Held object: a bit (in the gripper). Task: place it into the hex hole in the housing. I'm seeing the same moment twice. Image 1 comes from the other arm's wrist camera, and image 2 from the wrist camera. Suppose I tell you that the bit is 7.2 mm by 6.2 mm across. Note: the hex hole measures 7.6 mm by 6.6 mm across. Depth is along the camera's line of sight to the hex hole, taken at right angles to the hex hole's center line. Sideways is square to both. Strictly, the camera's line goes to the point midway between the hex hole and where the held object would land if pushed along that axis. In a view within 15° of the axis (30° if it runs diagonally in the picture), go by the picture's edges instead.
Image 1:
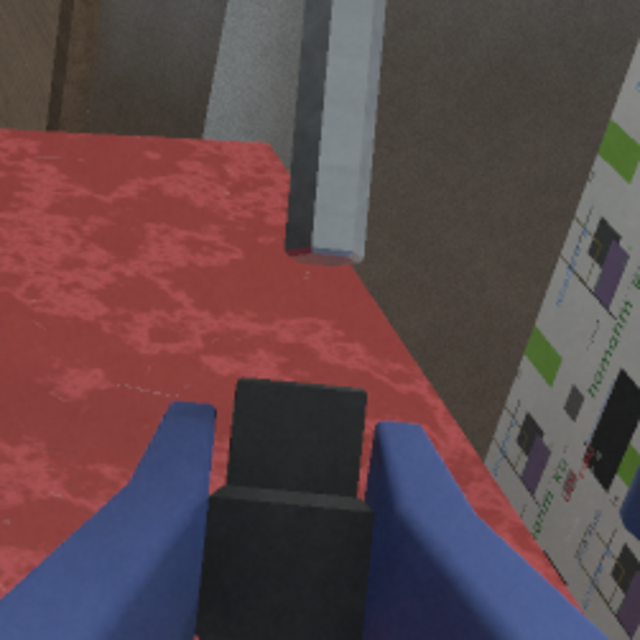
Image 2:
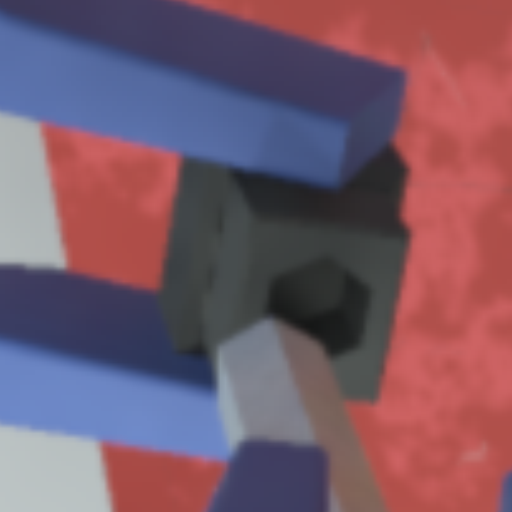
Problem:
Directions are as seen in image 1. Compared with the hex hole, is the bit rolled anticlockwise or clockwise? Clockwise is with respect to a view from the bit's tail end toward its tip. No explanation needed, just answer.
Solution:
Anticlockwise
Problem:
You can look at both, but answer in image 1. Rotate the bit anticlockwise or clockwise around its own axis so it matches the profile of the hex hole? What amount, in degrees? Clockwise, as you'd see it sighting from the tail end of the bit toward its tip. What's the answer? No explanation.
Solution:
8.5 deg clockwise
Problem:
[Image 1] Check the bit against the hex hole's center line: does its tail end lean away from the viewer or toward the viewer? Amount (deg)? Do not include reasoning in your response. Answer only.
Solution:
2.4 deg toward
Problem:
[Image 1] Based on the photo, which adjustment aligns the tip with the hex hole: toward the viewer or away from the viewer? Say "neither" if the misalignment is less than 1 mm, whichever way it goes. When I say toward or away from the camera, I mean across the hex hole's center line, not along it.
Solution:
Away
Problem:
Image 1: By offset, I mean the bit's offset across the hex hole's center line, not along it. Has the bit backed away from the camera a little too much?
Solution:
No
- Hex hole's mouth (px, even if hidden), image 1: (298, 389)
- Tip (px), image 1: (323, 260)
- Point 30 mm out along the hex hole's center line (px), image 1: (332, 58)
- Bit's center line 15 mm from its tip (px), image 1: (338, 85)
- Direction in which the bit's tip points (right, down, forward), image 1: [-0.08, 0.99, 0.07]
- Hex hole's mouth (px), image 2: (316, 312)
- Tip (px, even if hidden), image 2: (268, 372)
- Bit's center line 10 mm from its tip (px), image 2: (286, 425)
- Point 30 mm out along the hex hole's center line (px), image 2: (401, 483)
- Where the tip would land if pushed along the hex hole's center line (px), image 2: (244, 315)
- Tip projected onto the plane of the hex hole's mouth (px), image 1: (310, 383)
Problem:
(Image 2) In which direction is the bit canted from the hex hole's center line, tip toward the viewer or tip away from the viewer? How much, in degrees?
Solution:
2.2 deg away
